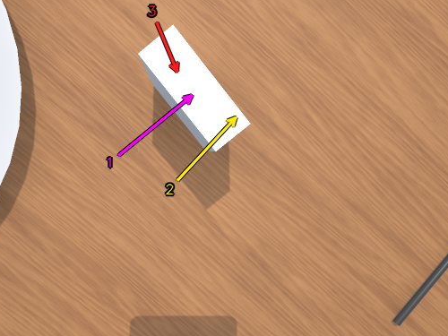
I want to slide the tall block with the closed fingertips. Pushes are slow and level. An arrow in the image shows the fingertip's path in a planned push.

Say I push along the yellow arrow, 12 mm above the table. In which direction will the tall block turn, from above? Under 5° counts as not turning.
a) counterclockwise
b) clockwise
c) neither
a
